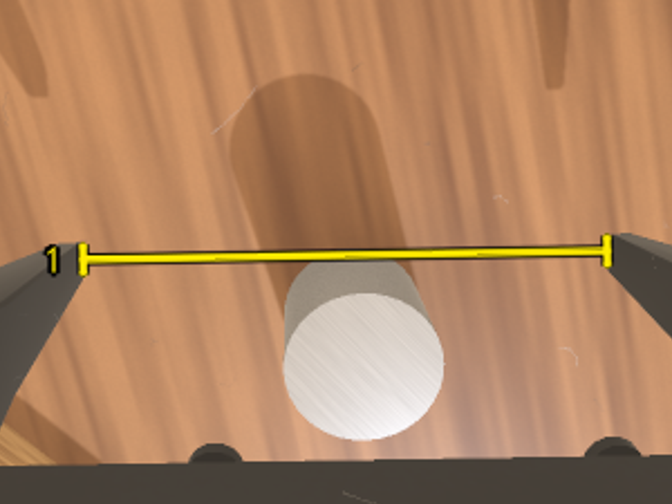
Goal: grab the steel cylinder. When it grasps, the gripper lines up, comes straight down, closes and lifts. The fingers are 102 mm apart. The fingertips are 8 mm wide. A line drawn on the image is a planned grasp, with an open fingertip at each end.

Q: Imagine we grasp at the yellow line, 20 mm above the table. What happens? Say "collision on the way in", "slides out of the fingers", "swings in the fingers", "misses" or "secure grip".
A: misses
